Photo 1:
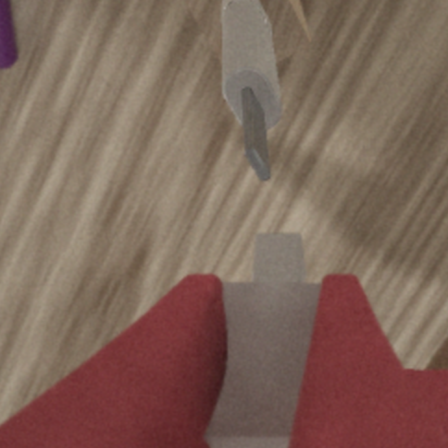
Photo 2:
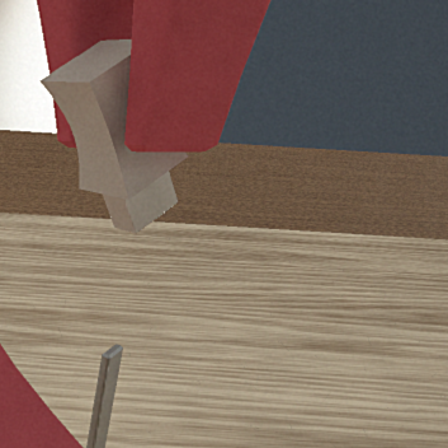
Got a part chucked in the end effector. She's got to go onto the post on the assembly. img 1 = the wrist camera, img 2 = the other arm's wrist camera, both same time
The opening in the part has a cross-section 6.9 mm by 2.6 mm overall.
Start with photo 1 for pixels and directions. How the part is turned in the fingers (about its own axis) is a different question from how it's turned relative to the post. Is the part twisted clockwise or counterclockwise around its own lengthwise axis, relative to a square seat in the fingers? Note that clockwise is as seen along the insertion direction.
Clockwise

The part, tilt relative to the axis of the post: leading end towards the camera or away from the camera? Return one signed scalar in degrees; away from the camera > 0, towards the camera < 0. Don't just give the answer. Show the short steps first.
If it were straight, the part would be seen about 31° from end-on
It's seen about 58° from end-on
Its tail end leans 58 - 31 = 27° away from the camera, so its leading end points towards the camera
Answer: -27

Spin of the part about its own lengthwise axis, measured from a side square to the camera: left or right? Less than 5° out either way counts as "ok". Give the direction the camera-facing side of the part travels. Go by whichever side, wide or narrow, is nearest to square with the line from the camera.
Left

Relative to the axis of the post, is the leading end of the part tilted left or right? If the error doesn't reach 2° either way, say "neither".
Right

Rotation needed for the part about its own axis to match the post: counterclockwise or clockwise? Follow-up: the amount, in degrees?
Counterclockwise, 23°

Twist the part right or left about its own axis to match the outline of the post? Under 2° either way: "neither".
Left

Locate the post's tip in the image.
(257, 166)

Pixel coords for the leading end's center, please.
(281, 252)

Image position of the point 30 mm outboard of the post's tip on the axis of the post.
(265, 260)

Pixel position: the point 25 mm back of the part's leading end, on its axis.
(270, 423)

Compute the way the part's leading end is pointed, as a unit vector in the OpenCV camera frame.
[-0.02, -0.87, 0.49]

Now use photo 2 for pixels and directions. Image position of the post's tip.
(112, 349)

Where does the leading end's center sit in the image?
(146, 215)

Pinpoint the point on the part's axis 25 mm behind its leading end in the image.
(103, 85)

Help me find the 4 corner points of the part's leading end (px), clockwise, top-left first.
(113, 228), (155, 197), (179, 202), (136, 234)

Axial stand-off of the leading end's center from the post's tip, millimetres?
28.4 mm

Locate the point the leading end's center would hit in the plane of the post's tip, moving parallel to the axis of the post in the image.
(121, 354)

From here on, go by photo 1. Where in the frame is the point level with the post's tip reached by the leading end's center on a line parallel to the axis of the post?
(272, 164)
